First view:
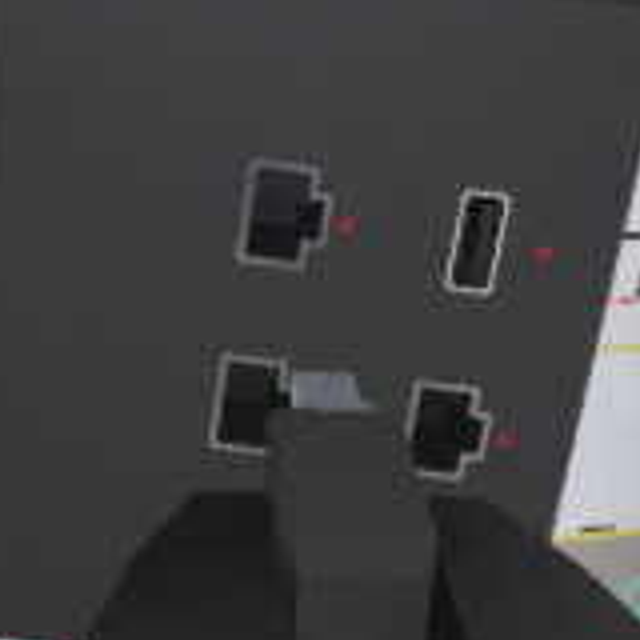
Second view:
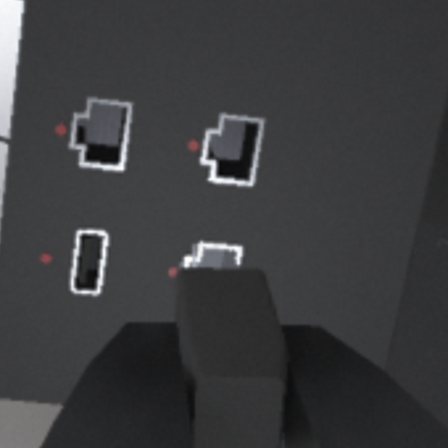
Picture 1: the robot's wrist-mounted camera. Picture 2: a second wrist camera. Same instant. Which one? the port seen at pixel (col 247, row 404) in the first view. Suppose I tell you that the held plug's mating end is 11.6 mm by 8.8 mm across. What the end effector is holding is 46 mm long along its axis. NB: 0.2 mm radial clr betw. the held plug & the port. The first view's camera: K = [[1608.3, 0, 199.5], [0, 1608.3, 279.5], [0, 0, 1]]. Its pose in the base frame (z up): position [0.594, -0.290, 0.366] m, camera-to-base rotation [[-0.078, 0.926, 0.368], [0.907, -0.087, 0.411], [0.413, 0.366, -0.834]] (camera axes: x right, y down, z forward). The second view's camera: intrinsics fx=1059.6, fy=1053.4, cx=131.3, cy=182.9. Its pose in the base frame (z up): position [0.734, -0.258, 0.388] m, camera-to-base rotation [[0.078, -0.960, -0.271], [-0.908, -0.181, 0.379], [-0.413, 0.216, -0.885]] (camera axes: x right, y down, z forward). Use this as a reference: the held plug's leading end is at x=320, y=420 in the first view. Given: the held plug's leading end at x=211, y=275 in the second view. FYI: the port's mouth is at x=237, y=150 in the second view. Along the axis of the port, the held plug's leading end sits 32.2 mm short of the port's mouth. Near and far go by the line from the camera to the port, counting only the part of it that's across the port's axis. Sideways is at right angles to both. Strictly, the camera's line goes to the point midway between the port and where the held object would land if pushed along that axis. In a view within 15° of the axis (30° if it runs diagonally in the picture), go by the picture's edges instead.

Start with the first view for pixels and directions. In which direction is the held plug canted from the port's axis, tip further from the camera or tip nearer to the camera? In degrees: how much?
further, 1°
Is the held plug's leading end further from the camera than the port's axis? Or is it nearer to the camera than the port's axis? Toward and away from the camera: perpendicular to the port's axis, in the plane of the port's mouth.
nearer
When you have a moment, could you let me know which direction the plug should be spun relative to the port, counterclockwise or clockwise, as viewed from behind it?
Clockwise
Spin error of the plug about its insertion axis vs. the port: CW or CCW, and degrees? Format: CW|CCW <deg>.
CCW 6
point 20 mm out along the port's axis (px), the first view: x=246, y=473
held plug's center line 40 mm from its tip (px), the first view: x=353, y=607
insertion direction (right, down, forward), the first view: [0.03, -0.34, 0.94]
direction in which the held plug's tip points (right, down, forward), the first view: [0.00, -0.32, 0.95]
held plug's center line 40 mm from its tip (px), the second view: x=232, y=397
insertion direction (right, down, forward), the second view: [-0.04, -0.30, 0.95]
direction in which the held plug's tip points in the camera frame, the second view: [0.00, -0.32, 0.95]
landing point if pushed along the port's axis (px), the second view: x=193, y=213
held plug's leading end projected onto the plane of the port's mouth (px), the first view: x=311, y=315
